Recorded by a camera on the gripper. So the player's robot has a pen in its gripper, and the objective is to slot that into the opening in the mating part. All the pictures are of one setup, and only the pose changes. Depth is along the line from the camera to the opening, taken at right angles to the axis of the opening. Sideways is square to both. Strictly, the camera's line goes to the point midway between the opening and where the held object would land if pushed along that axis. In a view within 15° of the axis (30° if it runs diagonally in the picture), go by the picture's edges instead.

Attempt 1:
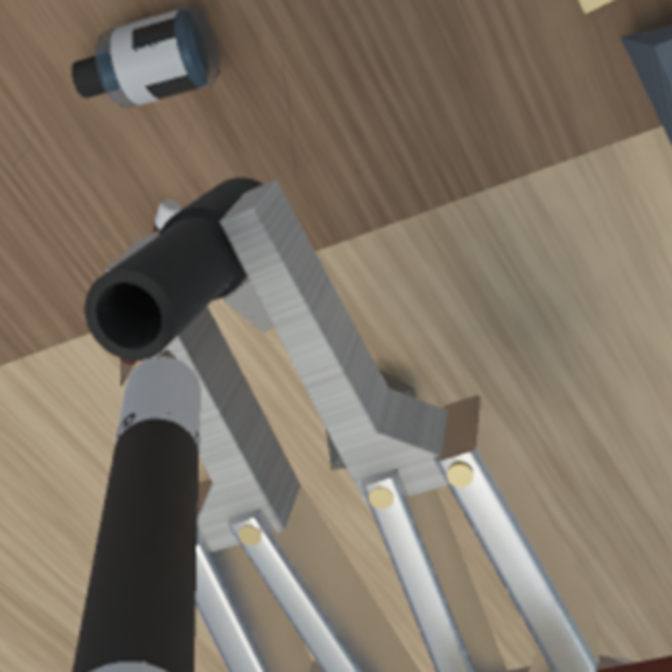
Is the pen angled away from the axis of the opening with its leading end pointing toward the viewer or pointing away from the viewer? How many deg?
away, 12 deg
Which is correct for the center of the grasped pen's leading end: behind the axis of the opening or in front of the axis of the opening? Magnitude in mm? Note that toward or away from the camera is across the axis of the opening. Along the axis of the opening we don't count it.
in front, 1 mm
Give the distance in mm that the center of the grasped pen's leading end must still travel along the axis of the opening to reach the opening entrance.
1 mm

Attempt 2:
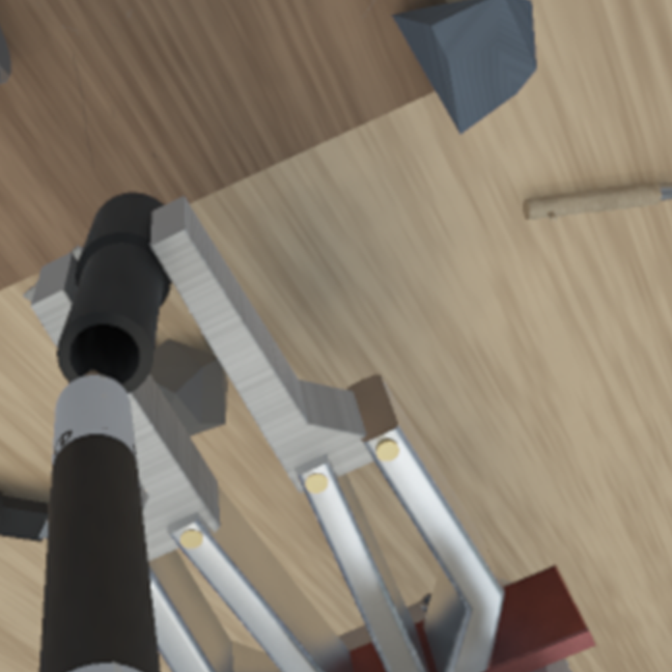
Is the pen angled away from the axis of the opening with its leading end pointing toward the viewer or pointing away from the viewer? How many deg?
away, 5 deg
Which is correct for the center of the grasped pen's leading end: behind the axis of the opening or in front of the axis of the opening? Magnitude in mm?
behind, 2 mm
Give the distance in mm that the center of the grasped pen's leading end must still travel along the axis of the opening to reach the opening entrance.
3 mm

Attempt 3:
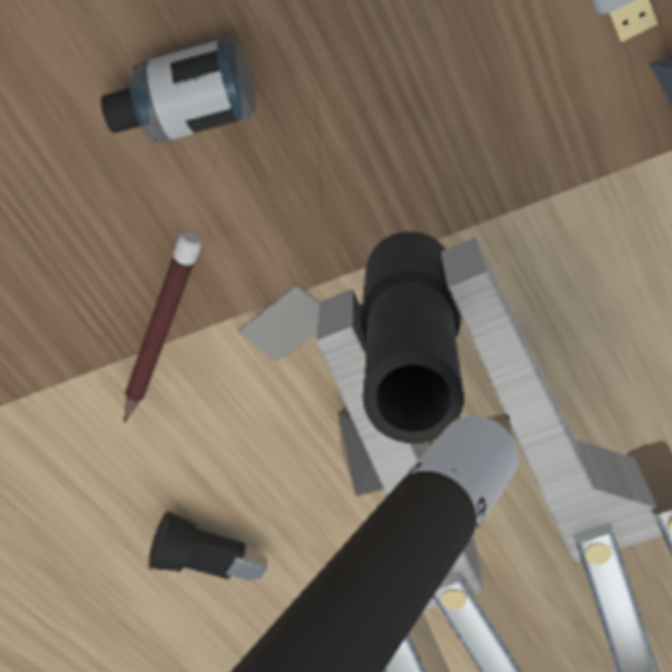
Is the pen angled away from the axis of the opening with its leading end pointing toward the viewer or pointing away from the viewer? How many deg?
away, 6 deg
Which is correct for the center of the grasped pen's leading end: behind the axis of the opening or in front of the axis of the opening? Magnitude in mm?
behind, 4 mm
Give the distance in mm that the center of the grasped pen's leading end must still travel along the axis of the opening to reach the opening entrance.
1 mm

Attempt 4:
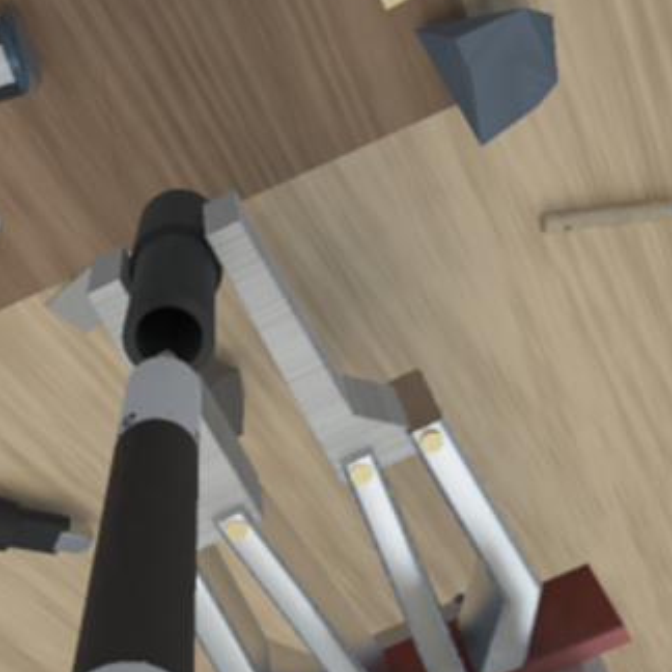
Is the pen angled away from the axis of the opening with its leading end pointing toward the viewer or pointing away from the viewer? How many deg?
0 deg
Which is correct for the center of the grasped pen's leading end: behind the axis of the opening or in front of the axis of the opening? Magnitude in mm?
0 mm
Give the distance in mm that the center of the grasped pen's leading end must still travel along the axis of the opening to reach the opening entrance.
6 mm

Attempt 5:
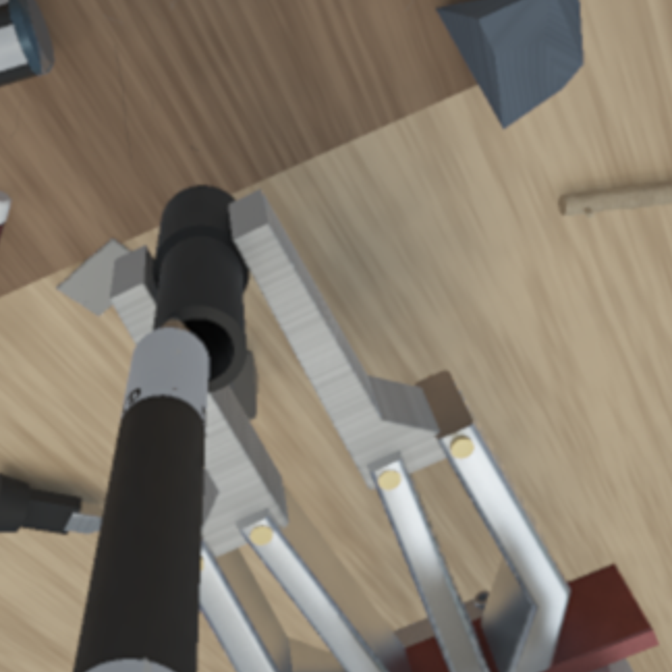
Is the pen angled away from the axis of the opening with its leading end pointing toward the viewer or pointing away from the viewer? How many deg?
toward, 2 deg
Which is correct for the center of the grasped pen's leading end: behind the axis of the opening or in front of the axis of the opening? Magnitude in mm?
in front, 5 mm
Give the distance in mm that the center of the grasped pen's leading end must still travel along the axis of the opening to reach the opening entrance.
0 mm

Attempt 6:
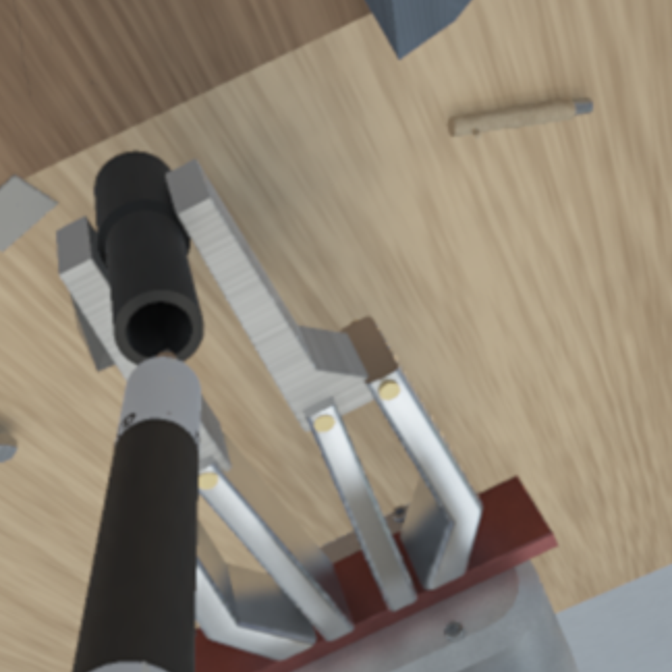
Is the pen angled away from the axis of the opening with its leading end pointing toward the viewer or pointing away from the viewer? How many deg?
away, 9 deg
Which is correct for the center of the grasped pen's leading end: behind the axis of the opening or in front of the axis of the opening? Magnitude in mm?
in front, 2 mm
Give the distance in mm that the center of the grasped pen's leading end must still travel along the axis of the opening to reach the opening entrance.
10 mm

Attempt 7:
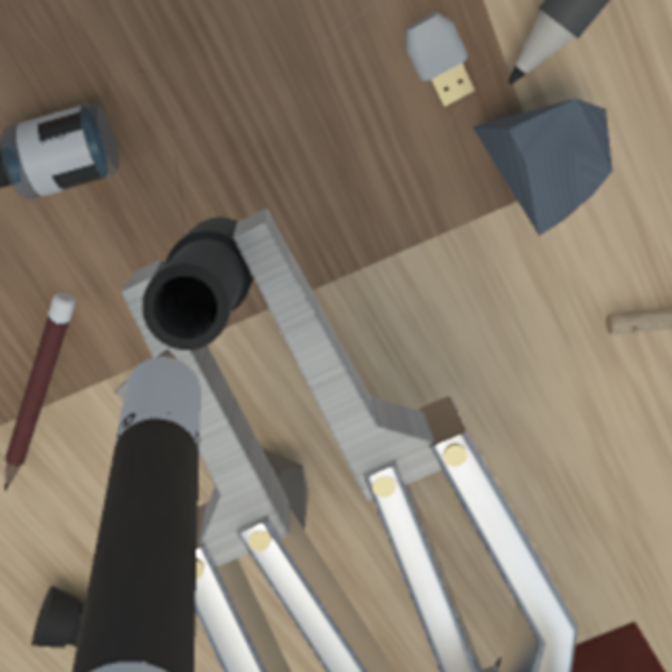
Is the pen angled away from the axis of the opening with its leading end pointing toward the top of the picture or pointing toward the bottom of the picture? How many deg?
up, 10 deg
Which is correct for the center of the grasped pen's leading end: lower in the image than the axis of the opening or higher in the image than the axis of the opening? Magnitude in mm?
lower, 4 mm
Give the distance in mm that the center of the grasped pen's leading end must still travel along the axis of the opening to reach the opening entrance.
Unclear when looking along the axis: probably 1 to 19 mm. A look from the side would settle it.

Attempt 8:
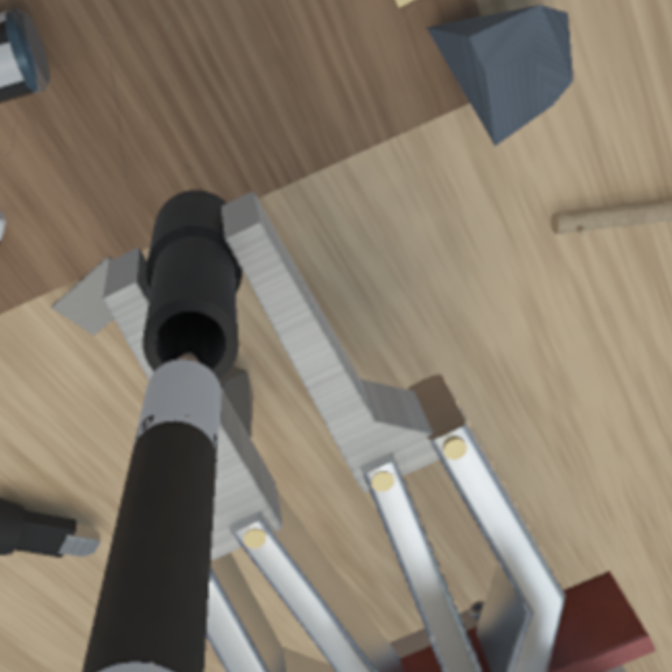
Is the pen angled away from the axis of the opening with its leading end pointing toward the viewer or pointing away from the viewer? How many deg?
0 deg
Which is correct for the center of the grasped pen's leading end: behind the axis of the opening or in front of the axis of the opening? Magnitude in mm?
behind, 1 mm
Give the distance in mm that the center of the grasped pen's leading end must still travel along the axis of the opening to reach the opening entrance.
1 mm
